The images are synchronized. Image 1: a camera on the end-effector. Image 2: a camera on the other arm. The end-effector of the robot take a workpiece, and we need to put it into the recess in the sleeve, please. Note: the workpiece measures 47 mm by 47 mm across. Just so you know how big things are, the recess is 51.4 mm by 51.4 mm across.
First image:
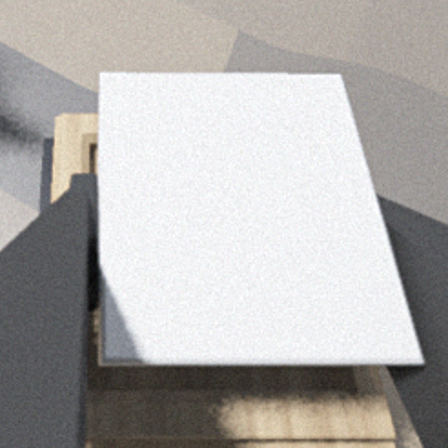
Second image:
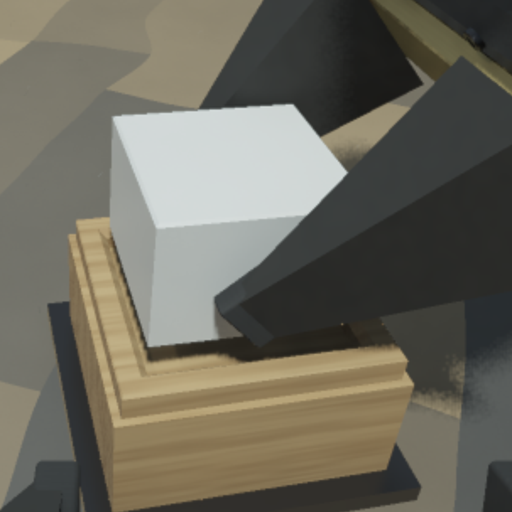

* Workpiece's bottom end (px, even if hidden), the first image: x=204, y=237
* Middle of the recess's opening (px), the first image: x=202, y=249
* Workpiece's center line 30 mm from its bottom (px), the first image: x=234, y=202
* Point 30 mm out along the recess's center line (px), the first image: x=229, y=215
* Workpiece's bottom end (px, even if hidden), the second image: x=218, y=273
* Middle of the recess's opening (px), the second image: x=224, y=282
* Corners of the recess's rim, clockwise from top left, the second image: x=106, y=232, x=285, y=213, x=363, y=340, x=147, y=369
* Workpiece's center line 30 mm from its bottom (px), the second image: x=231, y=171
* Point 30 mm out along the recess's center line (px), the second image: x=236, y=183
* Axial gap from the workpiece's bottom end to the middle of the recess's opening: 0.003 m
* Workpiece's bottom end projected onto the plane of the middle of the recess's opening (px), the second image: x=217, y=283
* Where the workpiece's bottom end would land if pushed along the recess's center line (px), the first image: x=201, y=241
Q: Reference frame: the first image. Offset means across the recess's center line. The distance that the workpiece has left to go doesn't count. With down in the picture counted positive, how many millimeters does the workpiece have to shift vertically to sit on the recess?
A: 2 mm
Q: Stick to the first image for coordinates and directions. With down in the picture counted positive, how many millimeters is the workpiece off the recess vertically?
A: -2 mm
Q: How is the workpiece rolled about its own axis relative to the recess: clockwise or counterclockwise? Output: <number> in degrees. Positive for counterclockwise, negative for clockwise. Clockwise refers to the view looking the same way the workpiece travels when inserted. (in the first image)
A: 0
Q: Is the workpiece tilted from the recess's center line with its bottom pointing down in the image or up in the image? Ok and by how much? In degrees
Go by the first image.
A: Up, 1 degree
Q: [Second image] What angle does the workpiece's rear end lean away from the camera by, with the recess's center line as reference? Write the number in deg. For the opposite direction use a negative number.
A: 1
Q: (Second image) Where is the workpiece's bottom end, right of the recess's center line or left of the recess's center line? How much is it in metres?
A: Left, 0.002 m
